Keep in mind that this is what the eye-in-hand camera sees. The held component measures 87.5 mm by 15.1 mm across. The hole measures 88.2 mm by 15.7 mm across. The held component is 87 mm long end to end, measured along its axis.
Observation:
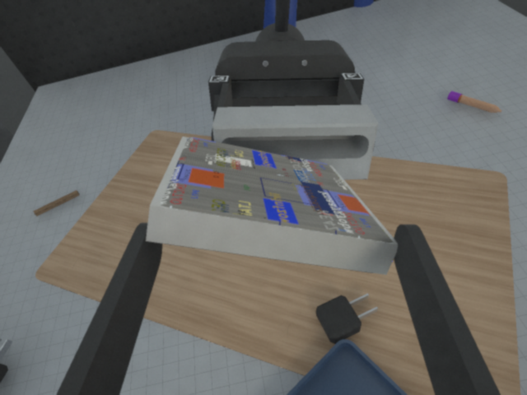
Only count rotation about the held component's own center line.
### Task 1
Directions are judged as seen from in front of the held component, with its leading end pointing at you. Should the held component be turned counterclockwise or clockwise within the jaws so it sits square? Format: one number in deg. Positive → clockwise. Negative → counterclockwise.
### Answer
14
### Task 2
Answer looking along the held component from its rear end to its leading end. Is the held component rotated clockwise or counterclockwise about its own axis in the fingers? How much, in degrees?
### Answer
Clockwise, 14 degrees
